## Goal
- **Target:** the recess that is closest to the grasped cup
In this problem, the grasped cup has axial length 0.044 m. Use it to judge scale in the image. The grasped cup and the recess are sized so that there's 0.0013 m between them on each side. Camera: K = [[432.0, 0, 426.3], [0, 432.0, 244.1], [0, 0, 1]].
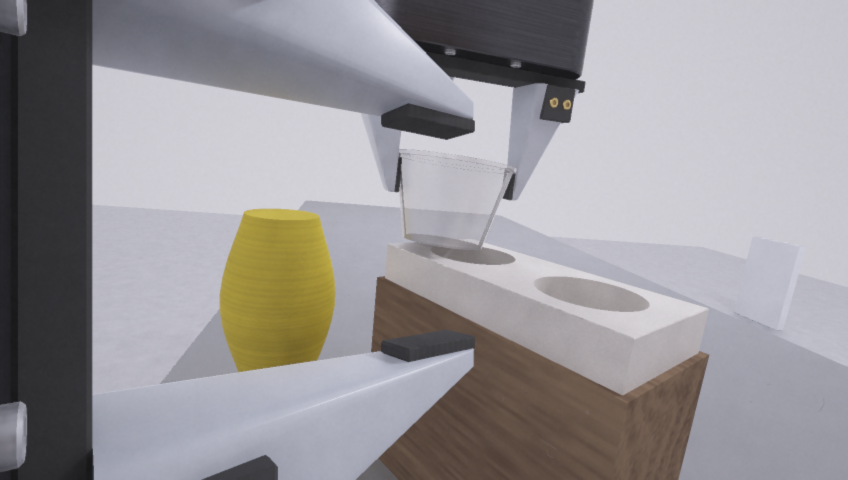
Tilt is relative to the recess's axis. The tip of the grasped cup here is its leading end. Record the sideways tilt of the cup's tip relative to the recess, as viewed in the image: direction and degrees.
Left, 3°
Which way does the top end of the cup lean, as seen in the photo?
Right
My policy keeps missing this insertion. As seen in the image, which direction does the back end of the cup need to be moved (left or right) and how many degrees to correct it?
Left, 3 degrees
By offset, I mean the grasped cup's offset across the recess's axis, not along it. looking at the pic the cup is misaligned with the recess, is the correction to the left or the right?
to the right
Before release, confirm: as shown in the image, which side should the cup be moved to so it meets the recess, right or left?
Right
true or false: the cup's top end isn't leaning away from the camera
false
